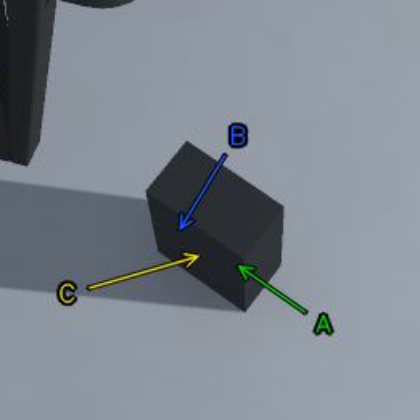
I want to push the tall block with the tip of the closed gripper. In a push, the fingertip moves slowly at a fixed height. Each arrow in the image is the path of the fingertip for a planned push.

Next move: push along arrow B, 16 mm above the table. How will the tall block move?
It slides, and turns counterclockwise by about 35° (seen from above).

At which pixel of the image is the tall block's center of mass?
[217, 230]

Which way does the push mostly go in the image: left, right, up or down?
down

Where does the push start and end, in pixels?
From [225, 155] to [180, 228]
